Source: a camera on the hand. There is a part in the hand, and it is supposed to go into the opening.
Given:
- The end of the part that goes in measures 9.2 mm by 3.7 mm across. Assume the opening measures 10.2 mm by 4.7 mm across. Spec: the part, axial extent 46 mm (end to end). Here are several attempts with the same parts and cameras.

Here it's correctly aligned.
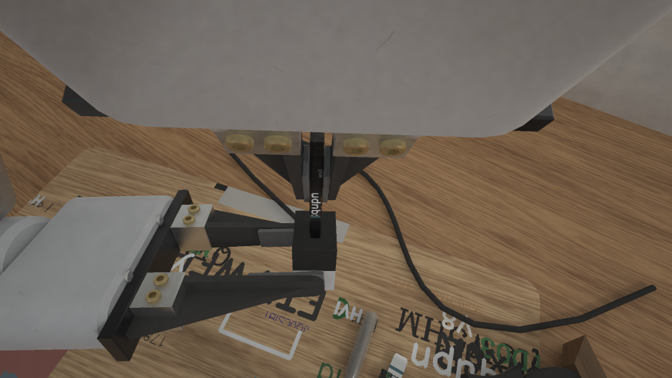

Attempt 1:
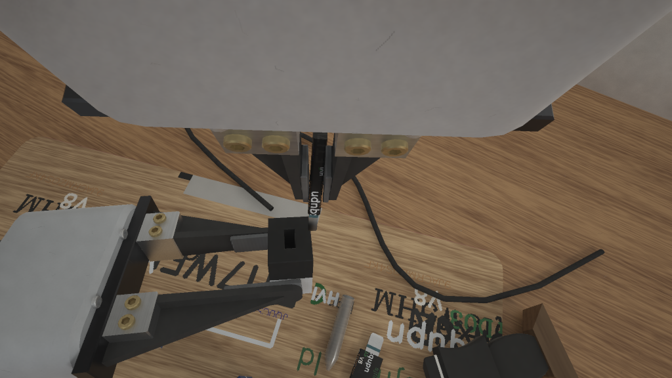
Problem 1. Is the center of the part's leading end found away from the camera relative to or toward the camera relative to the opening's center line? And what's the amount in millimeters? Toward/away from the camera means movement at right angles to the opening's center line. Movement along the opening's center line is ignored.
away, 2.9 mm
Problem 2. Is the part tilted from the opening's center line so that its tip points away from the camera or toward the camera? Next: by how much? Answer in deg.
toward, 9°
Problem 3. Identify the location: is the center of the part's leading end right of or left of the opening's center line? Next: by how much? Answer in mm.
right, 9.8 mm
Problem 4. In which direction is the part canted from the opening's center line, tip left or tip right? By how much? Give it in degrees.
left, 2°
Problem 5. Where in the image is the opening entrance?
(289, 238)

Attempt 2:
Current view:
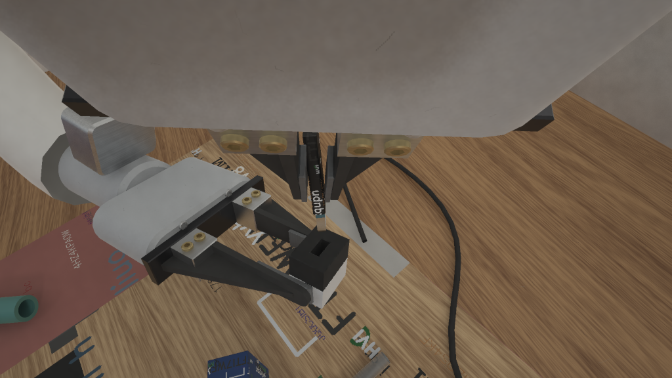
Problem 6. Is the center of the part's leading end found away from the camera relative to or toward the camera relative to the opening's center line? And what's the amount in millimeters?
toward, 3.7 mm
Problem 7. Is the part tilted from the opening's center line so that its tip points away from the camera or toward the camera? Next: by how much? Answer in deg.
toward, 4°
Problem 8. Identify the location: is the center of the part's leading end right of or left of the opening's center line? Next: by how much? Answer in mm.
right, 0.5 mm
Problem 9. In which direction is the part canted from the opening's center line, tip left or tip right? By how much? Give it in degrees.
right, 7°
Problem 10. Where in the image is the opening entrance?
(320, 246)

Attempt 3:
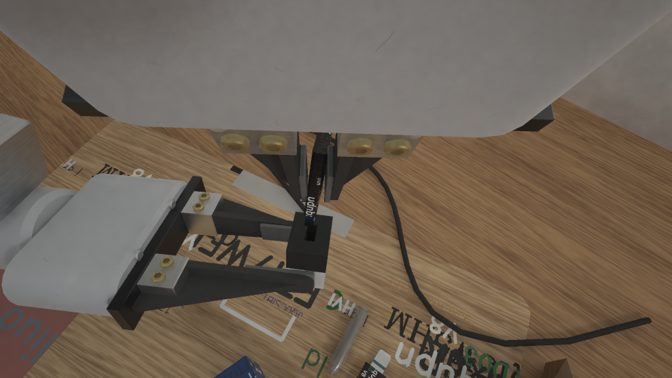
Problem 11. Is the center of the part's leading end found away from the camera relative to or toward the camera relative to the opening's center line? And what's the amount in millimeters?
toward, 2.9 mm
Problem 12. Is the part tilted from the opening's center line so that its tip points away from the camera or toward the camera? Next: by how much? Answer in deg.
away, 5°
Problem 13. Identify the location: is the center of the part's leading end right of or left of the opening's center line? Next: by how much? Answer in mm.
left, 0.7 mm
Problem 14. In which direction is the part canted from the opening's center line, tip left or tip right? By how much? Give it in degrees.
left, 3°
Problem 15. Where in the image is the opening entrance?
(310, 231)
